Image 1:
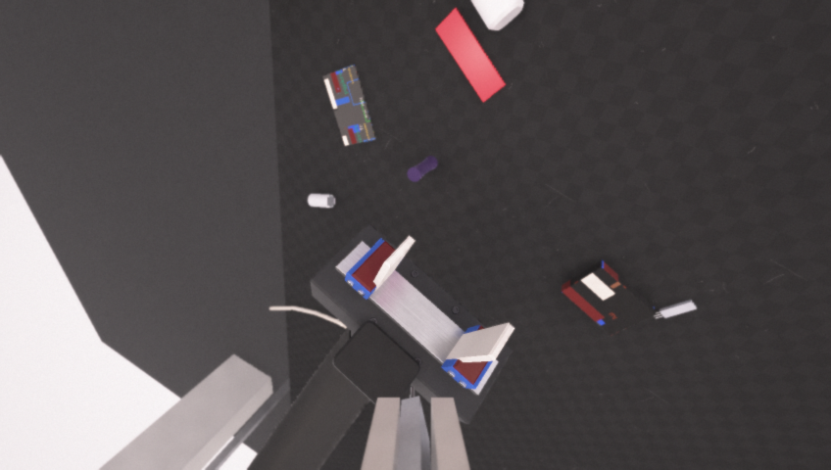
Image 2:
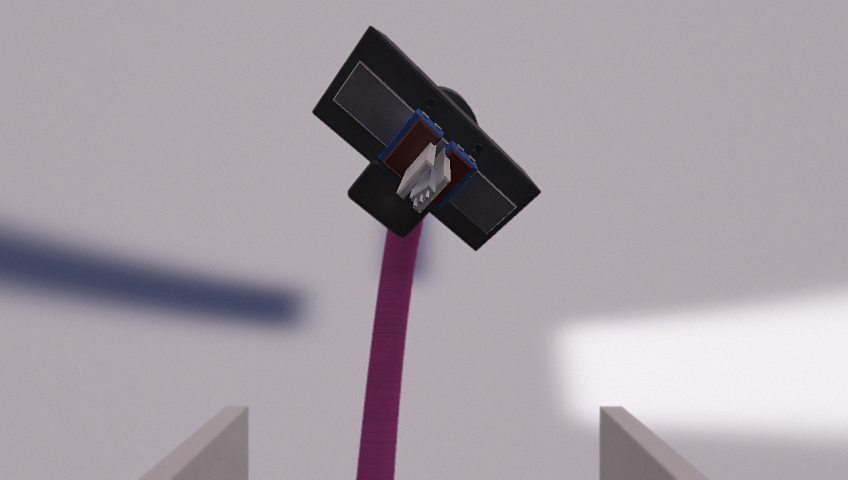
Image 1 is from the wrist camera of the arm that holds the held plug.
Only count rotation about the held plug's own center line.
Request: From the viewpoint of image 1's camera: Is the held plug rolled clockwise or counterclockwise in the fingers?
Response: counterclockwise
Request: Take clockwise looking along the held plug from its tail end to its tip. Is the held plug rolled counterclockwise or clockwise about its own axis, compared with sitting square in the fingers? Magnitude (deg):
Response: 13 degrees counterclockwise
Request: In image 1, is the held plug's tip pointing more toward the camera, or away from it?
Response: away
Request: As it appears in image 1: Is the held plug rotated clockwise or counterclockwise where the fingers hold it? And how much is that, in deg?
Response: 13 degrees counterclockwise
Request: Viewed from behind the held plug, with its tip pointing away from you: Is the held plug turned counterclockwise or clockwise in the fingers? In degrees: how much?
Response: 13 degrees counterclockwise
